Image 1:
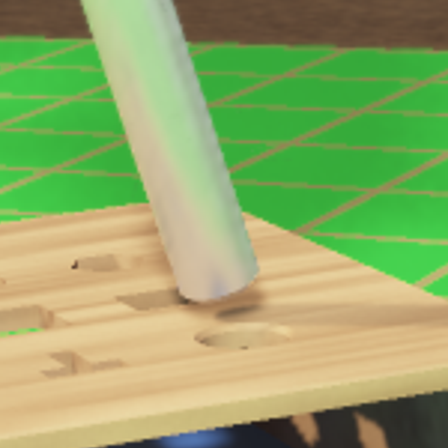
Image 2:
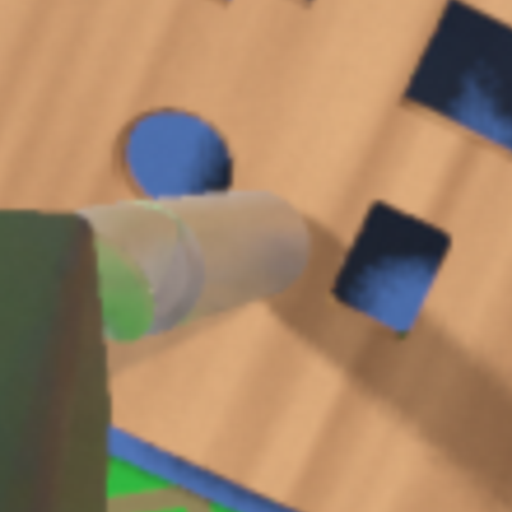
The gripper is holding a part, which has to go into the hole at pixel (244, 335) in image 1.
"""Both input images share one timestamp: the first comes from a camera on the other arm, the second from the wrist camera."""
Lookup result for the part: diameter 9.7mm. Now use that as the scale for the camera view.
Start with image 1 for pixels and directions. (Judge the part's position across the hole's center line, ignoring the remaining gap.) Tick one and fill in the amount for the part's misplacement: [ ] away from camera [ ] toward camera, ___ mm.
Away from camera, 9.3 mm
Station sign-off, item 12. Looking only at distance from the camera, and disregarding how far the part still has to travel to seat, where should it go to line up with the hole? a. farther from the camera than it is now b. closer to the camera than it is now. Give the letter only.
b
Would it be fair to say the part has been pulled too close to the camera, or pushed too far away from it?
pushed
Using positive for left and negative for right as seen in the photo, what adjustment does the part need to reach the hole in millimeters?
-2.3 mm
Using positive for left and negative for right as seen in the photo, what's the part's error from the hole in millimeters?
+2.3 mm
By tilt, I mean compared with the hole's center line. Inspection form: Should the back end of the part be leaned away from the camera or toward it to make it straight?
The back end should be leaned 10.6° away from the camera.
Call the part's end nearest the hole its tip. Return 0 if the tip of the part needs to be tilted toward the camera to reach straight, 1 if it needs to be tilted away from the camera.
0
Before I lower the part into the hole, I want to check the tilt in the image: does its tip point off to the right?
Yes
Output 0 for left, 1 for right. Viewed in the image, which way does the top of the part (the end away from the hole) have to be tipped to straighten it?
1
